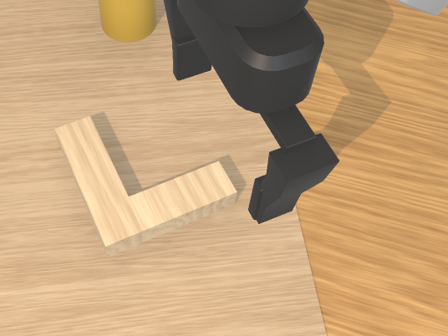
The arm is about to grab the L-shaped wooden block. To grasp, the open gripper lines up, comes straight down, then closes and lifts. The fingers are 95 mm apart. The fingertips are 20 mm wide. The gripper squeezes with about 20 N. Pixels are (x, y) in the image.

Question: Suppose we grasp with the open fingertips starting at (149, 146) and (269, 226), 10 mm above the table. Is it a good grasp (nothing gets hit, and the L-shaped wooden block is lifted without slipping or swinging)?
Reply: Yes
